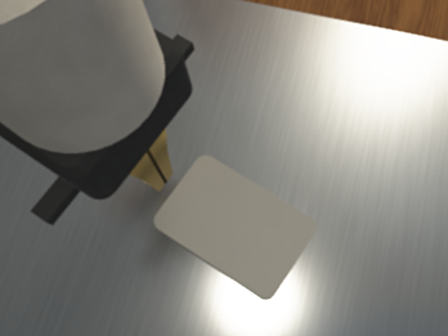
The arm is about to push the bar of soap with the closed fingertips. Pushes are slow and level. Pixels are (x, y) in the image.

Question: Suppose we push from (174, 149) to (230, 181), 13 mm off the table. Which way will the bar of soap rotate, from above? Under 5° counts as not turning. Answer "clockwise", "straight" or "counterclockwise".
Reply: clockwise
